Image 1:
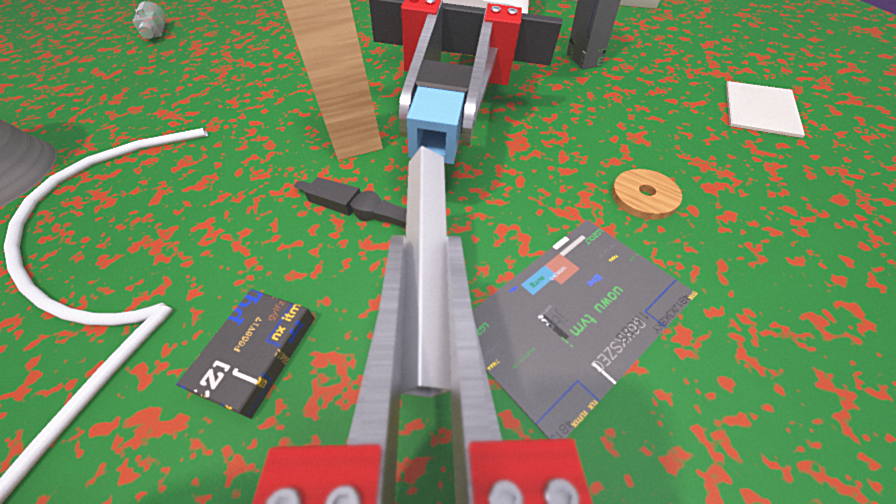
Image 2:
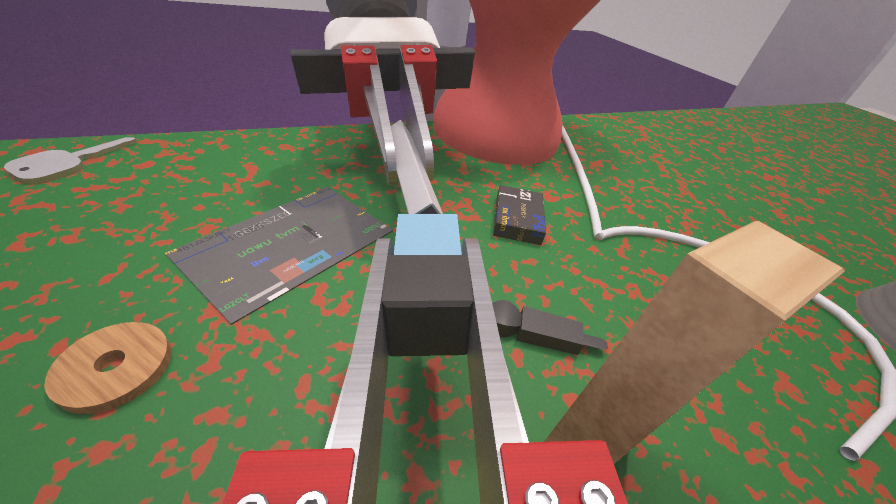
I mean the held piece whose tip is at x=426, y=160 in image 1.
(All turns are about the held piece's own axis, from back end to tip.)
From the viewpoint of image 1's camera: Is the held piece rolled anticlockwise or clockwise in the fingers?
Clockwise

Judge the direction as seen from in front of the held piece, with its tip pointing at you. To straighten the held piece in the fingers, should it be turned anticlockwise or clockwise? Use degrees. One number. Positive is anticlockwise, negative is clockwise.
-32

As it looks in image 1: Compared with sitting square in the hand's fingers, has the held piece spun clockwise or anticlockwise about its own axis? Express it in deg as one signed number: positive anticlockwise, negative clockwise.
-32
